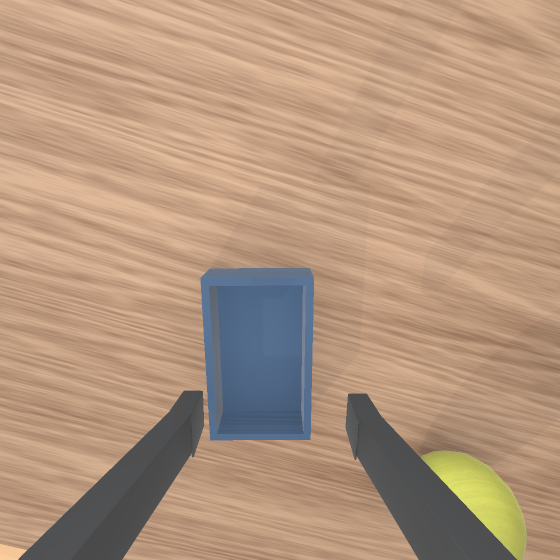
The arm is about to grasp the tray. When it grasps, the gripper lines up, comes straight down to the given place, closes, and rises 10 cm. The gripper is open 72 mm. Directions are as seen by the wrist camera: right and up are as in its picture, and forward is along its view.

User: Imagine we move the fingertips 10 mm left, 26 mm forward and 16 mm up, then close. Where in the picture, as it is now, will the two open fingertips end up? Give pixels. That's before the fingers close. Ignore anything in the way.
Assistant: (196, 363) and (319, 366)

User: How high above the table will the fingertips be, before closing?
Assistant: 6 mm

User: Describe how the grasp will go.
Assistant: It's held firmly, and lifts cleanly.

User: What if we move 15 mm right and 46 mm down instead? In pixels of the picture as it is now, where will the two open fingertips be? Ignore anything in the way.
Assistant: (232, 500) and (375, 502)

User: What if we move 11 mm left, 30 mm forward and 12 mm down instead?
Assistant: (196, 409) and (317, 411)

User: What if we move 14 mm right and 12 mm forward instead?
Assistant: (235, 399) and (368, 402)
